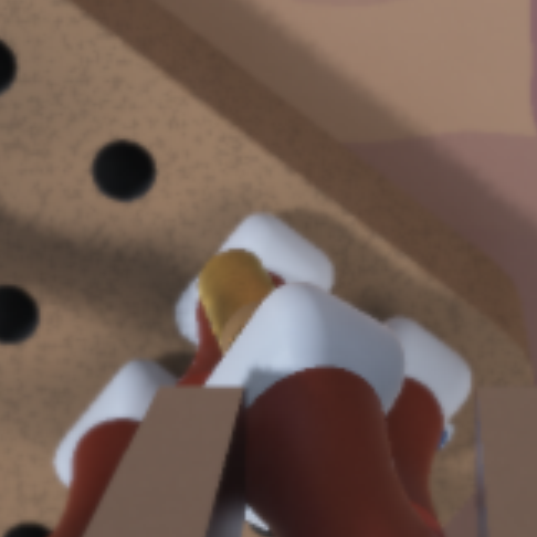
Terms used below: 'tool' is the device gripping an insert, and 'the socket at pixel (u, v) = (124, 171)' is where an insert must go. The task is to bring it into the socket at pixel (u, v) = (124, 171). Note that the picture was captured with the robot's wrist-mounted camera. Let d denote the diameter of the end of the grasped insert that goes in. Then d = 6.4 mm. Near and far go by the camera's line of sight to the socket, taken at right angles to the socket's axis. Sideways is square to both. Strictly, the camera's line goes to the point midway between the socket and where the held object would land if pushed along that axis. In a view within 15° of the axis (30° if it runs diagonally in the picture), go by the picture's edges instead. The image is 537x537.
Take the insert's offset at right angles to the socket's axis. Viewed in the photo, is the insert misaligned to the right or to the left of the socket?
Right

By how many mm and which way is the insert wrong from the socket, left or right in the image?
14.9 mm right

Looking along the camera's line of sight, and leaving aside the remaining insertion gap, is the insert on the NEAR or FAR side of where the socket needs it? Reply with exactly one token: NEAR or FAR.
NEAR

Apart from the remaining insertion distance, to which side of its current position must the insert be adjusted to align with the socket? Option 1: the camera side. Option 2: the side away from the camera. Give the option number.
2

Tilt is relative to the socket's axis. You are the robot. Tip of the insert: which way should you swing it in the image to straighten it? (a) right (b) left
a

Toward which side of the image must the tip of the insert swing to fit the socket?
Right

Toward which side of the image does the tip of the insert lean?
Left
